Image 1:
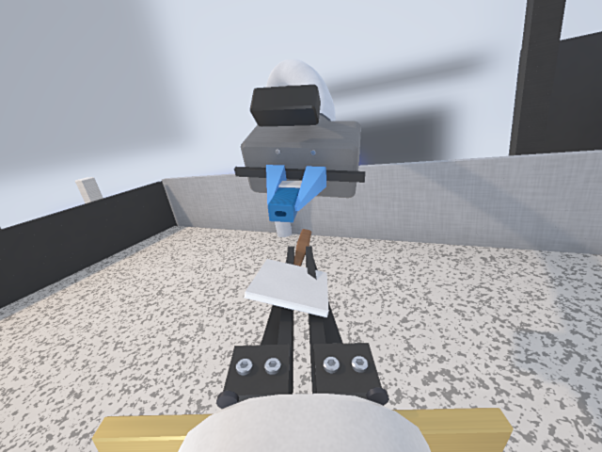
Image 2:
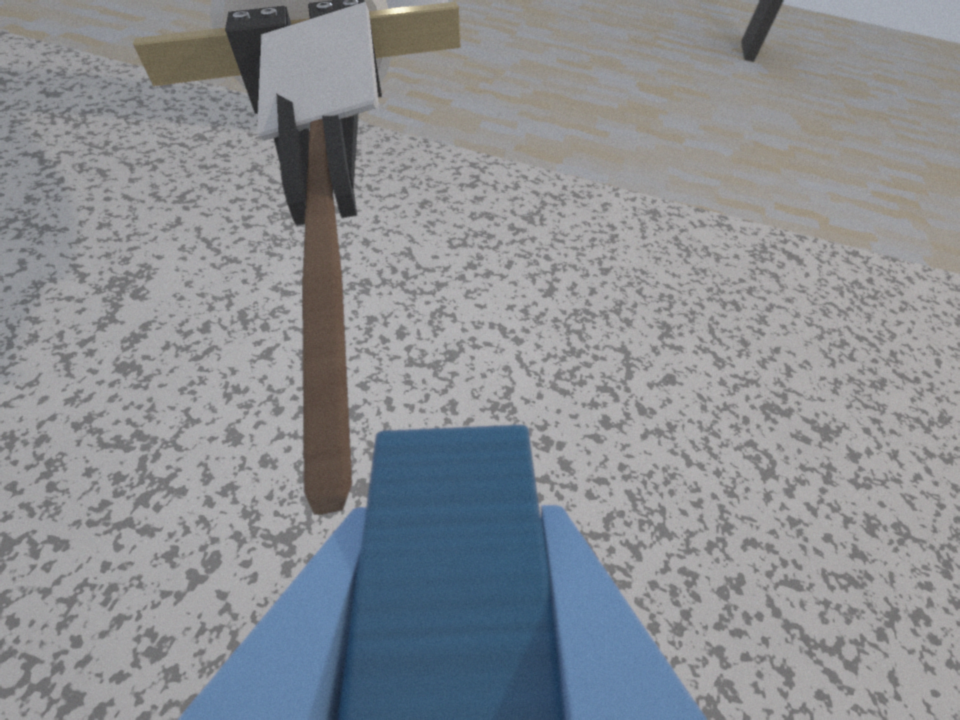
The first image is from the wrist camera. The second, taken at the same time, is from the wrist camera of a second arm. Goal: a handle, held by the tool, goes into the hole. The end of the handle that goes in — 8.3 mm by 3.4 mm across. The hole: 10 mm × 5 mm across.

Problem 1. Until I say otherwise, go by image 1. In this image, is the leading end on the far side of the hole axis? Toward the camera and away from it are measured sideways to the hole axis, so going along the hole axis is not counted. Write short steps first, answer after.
Image 1: leading end at (306, 230), hole at (280, 213)
Image 2: leading end at (328, 511), hole at (455, 460)
Let g be the gap along the axis, d the offset away from image 1's camera, and s the offset to the right in image 1
s ≈ 25.1 mm
In image 1 it looks 2.3 mm out along the axis: 0.53 g + 0.84 d - 0.09 s = 2.3
In image 2 it looks -7.9 mm out along the axis: 0.81 g - 0.53 d - 0.25 s = -7.9
Solving: g = 1.1 mm, d = 4.7 mm
Answer: Yes
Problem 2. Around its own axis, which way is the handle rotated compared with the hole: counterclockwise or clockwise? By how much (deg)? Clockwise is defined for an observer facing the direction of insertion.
12 degrees clockwise
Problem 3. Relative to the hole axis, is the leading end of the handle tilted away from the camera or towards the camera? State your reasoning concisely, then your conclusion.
If it were straight, the handle would be seen about 33° from end-on
It's seen about 12° from end-on
Its tail end leans 33 - 12 = 21° towards the camera, so its leading end points away from the camera
Answer: Away
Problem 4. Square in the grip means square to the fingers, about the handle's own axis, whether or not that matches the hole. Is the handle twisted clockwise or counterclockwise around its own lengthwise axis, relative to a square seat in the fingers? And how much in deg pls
13 degrees clockwise
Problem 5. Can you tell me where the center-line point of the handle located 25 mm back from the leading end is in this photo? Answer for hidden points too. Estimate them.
(305, 237)
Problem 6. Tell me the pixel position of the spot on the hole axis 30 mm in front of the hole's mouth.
(270, 233)
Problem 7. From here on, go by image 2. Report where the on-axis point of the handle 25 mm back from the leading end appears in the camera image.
(324, 374)
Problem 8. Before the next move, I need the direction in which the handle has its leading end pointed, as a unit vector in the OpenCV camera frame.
[0.15, 0.88, -0.44]
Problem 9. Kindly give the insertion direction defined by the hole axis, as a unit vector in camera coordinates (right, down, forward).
[0.04, 0.68, -0.73]
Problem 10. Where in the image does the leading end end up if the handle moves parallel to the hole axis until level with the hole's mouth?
(327, 518)
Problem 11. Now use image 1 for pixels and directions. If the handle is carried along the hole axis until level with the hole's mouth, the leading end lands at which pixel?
(307, 229)
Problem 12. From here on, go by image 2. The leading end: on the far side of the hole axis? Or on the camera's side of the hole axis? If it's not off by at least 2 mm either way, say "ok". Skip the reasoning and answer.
Far side
